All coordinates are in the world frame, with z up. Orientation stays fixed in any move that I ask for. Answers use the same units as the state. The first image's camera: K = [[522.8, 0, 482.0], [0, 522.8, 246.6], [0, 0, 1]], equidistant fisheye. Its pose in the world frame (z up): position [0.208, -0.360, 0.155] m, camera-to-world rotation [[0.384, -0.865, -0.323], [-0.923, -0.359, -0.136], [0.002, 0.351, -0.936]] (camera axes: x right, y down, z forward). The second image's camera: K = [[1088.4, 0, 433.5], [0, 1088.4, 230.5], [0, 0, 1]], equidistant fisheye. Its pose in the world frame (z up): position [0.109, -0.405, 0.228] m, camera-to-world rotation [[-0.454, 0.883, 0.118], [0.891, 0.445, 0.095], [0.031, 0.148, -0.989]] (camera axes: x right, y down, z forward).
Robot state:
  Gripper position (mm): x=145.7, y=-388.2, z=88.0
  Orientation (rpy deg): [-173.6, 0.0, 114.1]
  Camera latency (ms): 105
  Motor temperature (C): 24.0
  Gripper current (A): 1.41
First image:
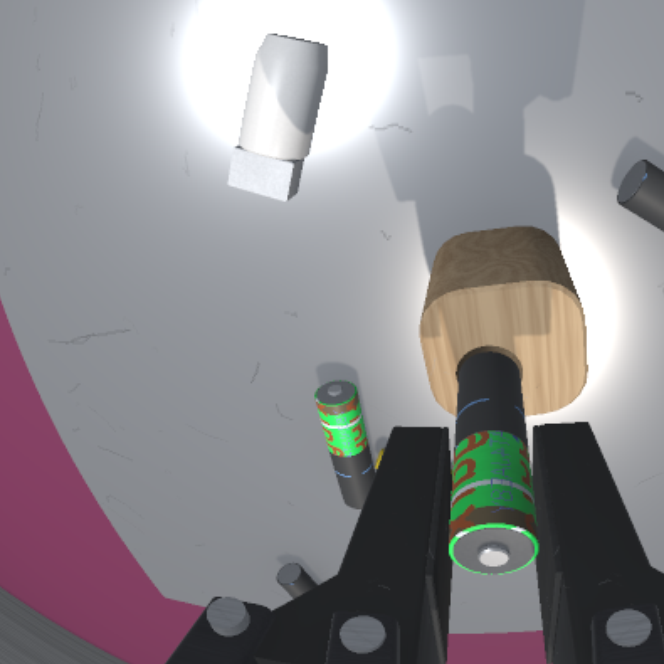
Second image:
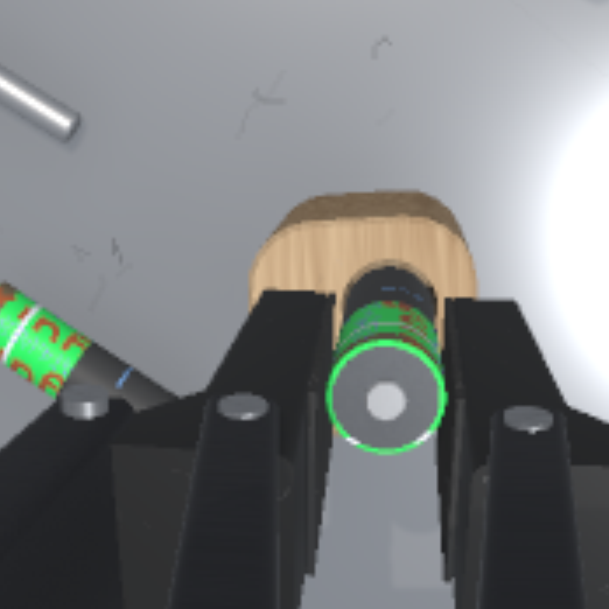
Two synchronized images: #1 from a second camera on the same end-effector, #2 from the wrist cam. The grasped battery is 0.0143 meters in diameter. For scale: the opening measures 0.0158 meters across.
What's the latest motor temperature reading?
24.0 C

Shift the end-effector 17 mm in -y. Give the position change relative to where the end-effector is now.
x=0.0, y=-17.0, z=0.0
